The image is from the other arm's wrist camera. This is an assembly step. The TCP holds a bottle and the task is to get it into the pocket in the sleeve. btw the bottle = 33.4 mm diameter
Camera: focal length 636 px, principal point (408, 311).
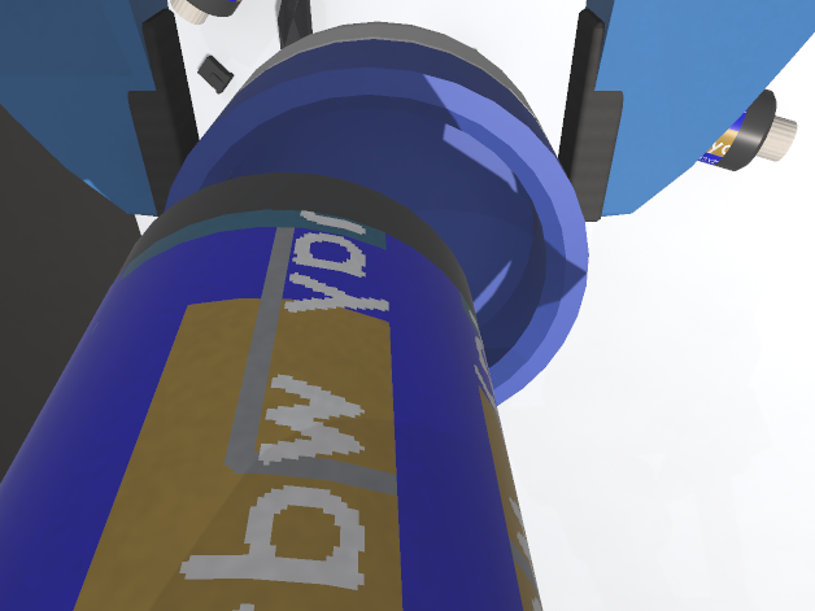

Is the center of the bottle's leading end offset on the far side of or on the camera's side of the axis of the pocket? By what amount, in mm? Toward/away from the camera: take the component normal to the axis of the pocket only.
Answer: 2.9 mm to the camera's side

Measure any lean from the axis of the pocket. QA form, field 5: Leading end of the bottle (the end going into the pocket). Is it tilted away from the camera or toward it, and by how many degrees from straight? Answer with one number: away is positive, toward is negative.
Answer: -2.0°

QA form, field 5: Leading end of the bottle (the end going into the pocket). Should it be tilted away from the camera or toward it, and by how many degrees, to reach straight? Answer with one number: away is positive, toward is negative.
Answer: 2.0°
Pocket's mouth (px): (375, 286)
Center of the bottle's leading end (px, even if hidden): (302, 320)
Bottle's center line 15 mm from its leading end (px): (288, 435)
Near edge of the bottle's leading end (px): (318, 186)
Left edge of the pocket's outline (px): (200, 258)
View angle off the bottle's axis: 38.3°
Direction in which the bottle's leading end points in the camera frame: [-0.05, -0.60, 0.80]
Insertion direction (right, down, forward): [0.00, -0.57, 0.82]
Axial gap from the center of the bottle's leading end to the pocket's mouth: 12.8 mm
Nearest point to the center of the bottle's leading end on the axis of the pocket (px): (370, 353)
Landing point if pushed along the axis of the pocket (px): (318, 255)
